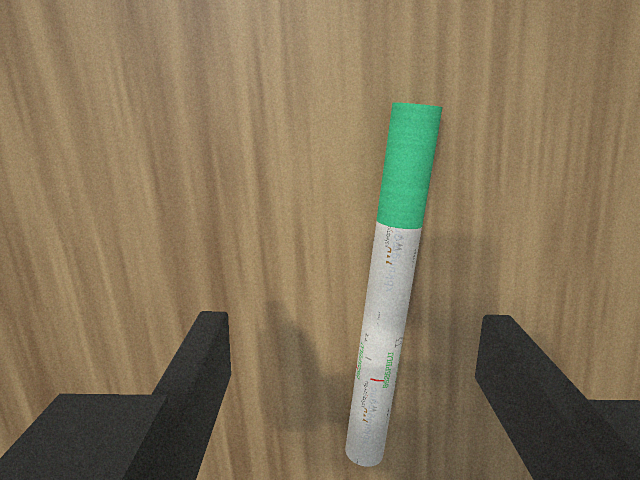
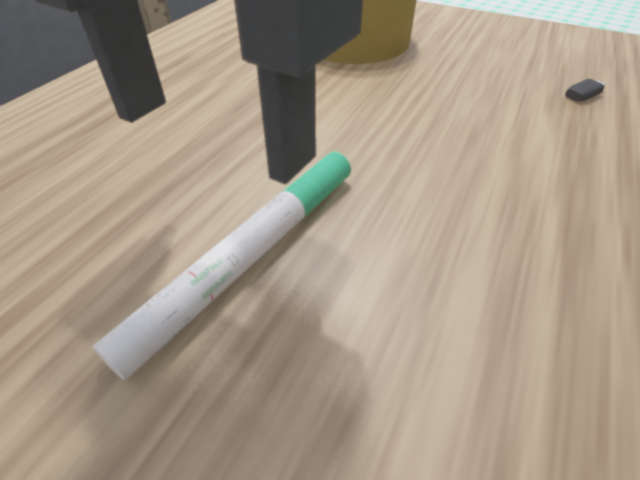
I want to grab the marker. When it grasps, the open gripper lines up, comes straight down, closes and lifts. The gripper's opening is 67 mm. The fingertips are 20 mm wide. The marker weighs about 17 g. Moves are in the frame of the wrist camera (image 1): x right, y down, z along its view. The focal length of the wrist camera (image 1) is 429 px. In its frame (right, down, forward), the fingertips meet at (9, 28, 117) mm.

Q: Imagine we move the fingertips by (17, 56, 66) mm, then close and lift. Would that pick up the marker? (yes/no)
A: yes

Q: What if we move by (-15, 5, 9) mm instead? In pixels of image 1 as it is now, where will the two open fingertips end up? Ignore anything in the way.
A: (184, 352) and (413, 355)

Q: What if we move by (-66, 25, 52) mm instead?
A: (90, 375) and (261, 377)
